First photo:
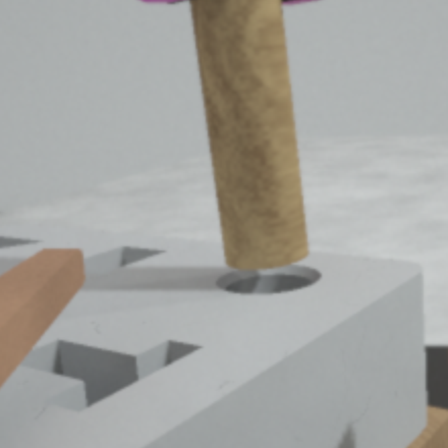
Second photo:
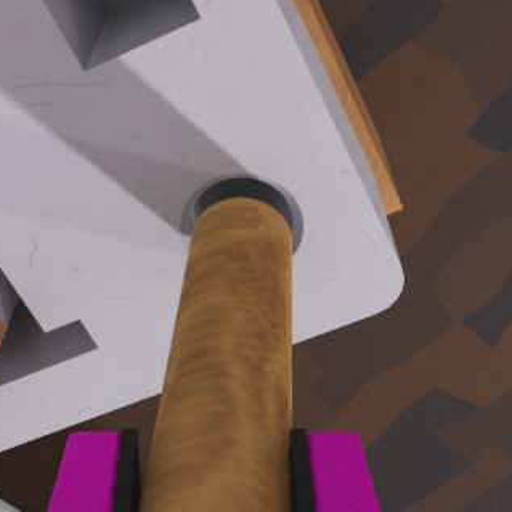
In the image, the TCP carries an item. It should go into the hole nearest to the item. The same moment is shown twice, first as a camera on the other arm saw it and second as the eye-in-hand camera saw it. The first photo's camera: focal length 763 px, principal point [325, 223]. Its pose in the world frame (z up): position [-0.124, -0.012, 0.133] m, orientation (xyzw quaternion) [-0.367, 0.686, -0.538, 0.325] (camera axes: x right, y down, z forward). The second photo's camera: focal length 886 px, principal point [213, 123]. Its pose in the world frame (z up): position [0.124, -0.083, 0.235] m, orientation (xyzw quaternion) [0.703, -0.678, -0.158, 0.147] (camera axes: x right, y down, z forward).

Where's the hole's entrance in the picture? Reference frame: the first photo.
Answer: [268, 278]
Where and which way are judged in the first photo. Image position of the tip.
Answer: [267, 256]
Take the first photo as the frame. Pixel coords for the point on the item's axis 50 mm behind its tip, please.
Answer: [240, 36]
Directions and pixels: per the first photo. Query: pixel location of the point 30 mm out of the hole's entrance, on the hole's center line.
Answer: [259, 150]
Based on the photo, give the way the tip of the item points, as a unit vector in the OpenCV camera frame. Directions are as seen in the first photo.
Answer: [0.10, 0.97, 0.24]
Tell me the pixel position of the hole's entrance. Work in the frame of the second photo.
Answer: [241, 227]
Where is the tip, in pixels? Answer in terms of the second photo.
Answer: [241, 241]
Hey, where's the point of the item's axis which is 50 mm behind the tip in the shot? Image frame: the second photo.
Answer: [223, 430]
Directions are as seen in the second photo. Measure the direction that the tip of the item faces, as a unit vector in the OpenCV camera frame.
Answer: [0.08, -0.42, 0.90]
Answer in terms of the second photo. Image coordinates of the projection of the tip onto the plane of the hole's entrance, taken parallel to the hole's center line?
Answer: [241, 227]
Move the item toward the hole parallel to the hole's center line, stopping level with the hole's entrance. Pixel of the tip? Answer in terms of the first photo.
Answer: [268, 278]
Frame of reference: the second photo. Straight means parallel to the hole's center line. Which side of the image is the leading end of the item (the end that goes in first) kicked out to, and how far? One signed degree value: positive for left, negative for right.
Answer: -3°
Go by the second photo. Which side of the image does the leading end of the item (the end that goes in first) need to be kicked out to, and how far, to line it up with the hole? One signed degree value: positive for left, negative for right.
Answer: 3°
